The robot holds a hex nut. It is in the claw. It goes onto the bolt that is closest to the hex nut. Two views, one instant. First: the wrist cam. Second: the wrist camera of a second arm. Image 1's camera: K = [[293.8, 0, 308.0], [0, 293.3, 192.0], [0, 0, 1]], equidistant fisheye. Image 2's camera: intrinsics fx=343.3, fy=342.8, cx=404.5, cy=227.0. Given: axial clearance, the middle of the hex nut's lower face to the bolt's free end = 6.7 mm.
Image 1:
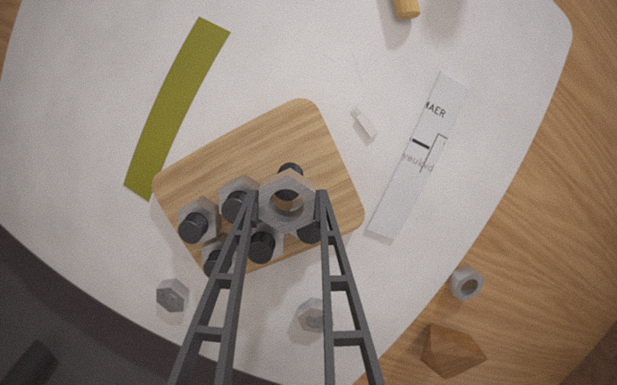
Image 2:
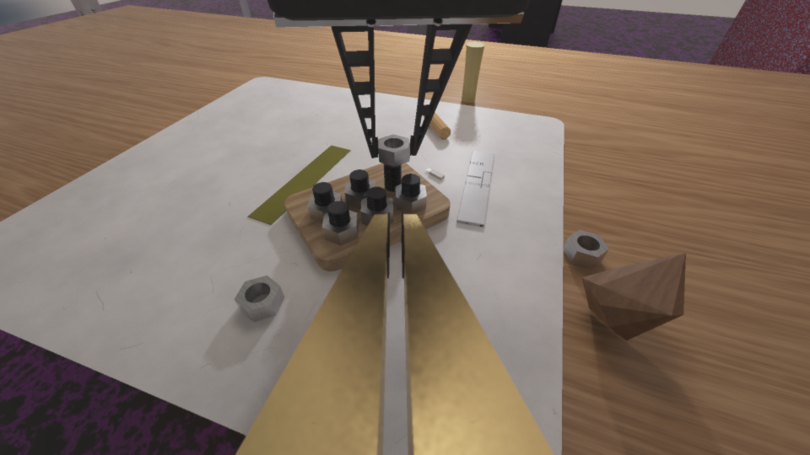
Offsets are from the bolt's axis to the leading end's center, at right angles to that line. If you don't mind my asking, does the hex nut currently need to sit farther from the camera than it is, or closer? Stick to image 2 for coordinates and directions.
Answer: farther

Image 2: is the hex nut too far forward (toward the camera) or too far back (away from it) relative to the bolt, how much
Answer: too far forward, 2.4 mm

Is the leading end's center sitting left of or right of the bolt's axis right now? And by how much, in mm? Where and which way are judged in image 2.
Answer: Right, 1.6 mm

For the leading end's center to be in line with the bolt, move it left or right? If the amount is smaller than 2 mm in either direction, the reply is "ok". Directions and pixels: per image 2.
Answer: ok

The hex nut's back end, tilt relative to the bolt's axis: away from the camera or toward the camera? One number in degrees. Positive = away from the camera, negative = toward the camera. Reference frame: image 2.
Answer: 0

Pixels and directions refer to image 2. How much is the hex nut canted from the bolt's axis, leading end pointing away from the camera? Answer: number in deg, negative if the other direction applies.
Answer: 0
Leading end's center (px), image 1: (288, 196)
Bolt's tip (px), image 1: (286, 187)
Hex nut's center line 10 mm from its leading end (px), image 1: (286, 203)
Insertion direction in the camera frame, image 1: [0.01, -0.32, 0.95]
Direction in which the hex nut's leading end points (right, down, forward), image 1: [0.01, -0.32, 0.95]
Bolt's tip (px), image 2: (392, 162)
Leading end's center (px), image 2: (394, 157)
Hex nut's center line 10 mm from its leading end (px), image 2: (393, 146)
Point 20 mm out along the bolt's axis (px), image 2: (391, 141)
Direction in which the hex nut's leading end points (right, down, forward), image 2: [0.00, 0.72, 0.69]
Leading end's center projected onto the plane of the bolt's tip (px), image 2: (394, 163)
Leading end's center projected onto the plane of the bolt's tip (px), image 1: (289, 192)

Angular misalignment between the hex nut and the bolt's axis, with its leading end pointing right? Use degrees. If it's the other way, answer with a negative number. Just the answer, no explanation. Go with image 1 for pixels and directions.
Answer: 0

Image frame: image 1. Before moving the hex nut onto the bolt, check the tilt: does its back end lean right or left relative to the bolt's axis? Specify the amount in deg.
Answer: 0°
